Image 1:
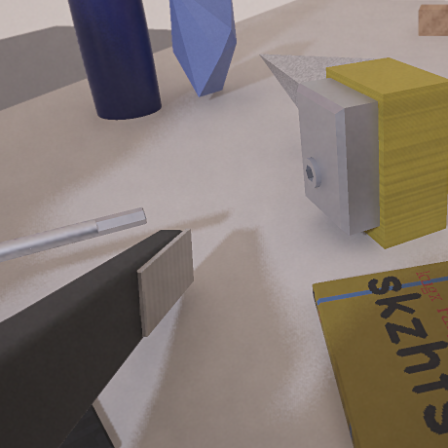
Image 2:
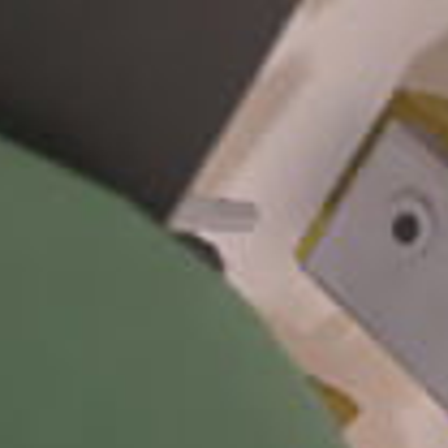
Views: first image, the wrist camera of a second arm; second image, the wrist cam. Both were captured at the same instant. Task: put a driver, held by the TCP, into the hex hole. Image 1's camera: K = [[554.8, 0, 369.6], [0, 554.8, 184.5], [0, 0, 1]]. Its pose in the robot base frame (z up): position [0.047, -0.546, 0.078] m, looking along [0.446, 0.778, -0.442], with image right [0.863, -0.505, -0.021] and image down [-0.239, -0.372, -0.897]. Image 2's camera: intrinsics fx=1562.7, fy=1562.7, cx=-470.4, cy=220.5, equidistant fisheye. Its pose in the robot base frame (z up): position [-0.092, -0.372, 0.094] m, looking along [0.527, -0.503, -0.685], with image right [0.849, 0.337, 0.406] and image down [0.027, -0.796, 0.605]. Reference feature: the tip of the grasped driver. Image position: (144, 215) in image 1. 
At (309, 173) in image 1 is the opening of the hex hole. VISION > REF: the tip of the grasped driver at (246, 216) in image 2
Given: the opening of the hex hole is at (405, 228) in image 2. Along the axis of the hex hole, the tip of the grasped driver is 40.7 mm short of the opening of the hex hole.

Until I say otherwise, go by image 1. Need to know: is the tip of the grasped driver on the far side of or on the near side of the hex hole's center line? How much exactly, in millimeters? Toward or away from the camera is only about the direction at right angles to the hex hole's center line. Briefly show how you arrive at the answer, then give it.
Image 1: leading end at (144, 215), hex hole at (309, 173)
Image 2: leading end at (246, 216), hex hole at (405, 228)
Let g be the gap along the axis, d the offset away from image 1's camera, and s the offset downward in image 1
s ≈ 0.0 mm
In image 1 it looks 38.2 mm out along the axis: 0.94 g + 0.35 d = 38.2
In image 2 it looks -0.3 mm across the axis (down is positive): -0.99 d - 0.14 s = -0.3
Solving: g = 40.5 mm, d = 0.3 mm
Answer: far side, 0.3 mm

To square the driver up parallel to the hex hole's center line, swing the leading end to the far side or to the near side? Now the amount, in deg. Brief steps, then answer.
If it were straight, the driver would be seen about 86° from end-on
It's seen about 86° from end-on
Its back end leans 86 - 86 = 0°
Answer: 0°

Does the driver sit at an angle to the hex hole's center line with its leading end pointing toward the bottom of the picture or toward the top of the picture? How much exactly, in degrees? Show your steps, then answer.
Leading end at (144, 215)
20 mm back along its center line: (45, 240)
If it were straight, that would be at (45, 240)
The difference has a component of 0.4 px toward the bottom of the picture
At about 4.77 px/mm, that's 0.4 / 4.77 = 0.1 mm
Its back end leans asin(0.1 / 20) = 0° that way
Answer: 0°
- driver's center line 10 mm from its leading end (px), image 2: (196, 213)
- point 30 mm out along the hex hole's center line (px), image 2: (294, 222)
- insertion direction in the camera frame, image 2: [0.85, 0.03, 0.53]
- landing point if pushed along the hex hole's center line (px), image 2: (405, 226)
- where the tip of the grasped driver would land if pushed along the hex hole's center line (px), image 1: (309, 173)
